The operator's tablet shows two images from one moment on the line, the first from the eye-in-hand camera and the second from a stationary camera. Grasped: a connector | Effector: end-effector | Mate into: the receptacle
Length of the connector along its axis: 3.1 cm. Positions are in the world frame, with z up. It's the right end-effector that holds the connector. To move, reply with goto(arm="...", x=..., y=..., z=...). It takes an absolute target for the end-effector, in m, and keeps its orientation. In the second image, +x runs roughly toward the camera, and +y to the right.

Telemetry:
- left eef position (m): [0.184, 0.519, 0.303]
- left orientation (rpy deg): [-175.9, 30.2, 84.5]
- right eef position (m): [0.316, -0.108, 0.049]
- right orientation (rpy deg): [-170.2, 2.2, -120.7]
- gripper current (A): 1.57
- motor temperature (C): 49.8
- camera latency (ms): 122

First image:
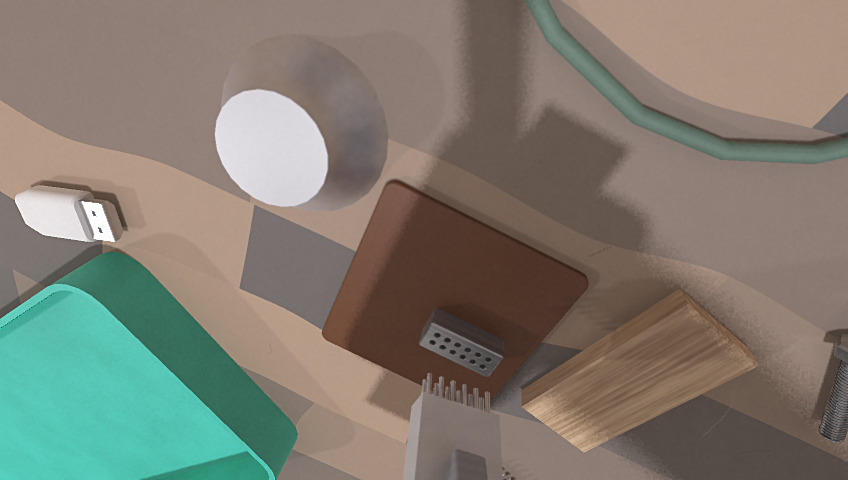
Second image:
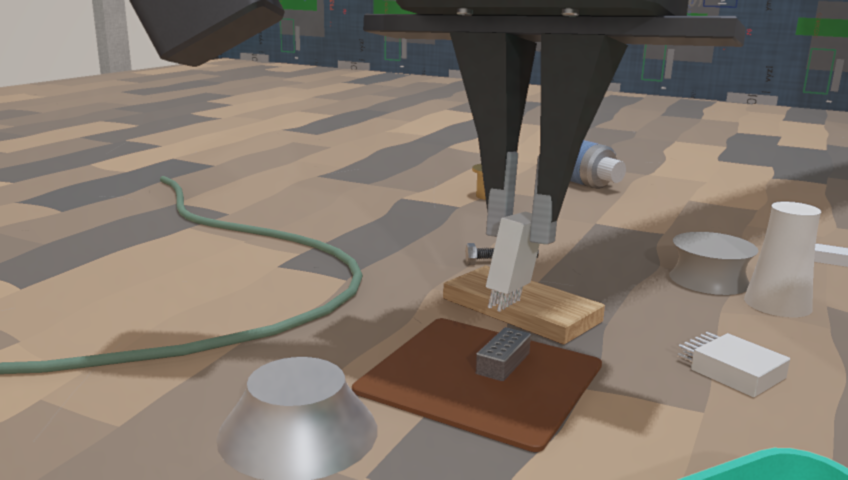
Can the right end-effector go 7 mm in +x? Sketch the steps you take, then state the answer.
Now at [0.316, -0.108, 0.049]
Move by [0.007, 0.000, 0.000]
x: 0.316 + 0.007 = 0.323
y: -0.108 + 0.000 = -0.108
z: 0.049 + 0.000 = 0.049
So: goto(arm="right", x=0.323, y=-0.108, z=0.049)
